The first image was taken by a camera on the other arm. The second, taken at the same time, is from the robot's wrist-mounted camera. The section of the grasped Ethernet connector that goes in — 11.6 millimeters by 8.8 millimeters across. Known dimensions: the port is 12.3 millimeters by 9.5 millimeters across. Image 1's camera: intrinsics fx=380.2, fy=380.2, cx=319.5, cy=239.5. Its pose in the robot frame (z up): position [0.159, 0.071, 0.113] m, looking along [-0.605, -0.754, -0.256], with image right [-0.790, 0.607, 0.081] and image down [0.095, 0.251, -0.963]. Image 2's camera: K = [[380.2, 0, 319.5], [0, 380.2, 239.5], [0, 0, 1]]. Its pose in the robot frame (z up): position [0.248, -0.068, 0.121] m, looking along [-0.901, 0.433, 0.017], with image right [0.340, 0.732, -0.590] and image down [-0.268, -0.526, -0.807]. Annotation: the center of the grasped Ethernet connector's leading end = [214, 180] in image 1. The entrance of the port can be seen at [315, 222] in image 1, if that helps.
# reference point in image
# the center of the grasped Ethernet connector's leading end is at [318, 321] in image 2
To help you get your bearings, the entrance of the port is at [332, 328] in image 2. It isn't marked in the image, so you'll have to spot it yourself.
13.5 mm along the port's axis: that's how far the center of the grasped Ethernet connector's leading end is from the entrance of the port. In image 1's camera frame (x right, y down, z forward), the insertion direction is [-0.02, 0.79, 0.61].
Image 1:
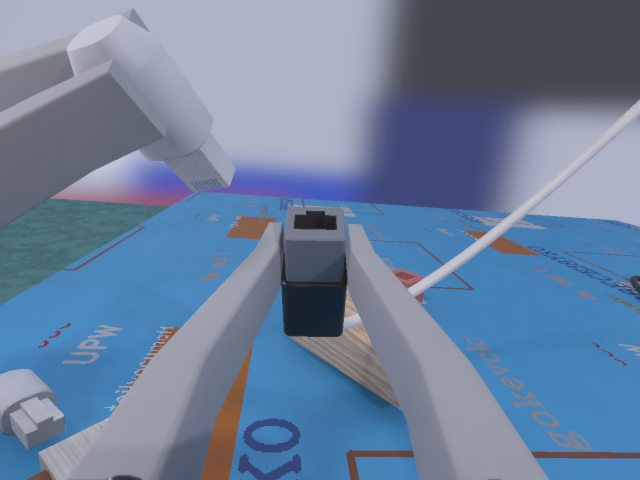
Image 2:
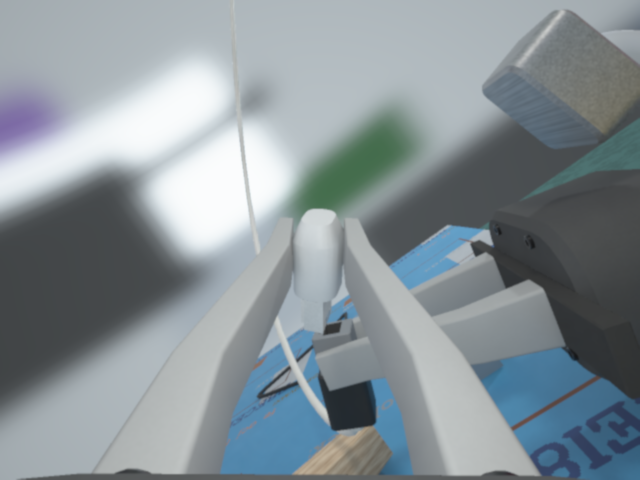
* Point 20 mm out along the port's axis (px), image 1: [316, 158]
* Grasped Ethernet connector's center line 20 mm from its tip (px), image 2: [318, 274]
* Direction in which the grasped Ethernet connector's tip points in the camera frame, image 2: [-0.01, 0.87, 0.49]
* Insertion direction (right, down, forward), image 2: [0.24, 0.96, 0.12]
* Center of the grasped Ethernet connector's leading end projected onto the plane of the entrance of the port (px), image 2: [327, 356]
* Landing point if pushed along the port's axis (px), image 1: [221, 222]
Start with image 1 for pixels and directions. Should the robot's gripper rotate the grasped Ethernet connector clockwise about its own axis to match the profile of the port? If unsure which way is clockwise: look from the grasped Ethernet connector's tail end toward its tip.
No
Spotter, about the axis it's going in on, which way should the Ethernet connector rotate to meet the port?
Counterclockwise
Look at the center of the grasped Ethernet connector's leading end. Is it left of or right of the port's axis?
Left
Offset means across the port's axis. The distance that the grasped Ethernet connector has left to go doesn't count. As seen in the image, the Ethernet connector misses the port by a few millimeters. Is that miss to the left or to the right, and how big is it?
To the left, 26.9 mm
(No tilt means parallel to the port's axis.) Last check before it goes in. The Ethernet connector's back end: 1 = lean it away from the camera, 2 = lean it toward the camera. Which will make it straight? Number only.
1
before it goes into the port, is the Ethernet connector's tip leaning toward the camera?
no
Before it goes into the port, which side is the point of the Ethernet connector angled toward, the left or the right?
It's angled toward the right.
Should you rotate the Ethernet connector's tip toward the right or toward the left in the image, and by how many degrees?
Toward the left, 22.4°
